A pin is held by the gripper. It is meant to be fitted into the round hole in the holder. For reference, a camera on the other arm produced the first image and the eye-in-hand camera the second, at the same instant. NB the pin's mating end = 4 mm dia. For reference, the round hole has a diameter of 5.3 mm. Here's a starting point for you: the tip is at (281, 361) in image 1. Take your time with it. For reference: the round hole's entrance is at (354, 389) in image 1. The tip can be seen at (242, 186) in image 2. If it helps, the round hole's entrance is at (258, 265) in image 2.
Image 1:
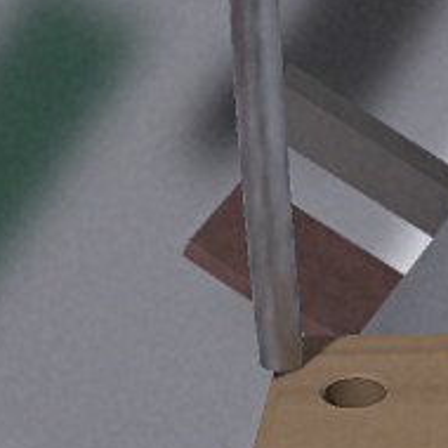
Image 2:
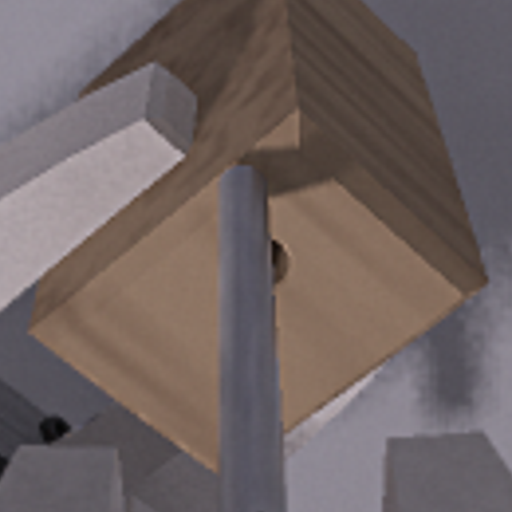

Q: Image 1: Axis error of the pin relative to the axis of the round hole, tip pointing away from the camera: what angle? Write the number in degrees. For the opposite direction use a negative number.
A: 0.0

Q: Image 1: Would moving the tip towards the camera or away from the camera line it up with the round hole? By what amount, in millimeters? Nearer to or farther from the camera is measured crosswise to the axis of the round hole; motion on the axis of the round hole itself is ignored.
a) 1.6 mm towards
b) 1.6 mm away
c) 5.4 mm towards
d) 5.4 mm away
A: c

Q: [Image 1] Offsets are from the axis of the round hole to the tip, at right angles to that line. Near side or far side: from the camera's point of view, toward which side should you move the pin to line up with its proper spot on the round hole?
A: Near side
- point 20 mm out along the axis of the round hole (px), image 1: (340, 159)
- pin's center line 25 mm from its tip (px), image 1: (258, 83)
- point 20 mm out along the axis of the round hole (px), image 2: (265, 419)
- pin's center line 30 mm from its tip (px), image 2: (250, 430)
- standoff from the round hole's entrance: 0.3 mm
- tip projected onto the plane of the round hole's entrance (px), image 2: (242, 184)
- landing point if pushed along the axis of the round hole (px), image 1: (282, 364)
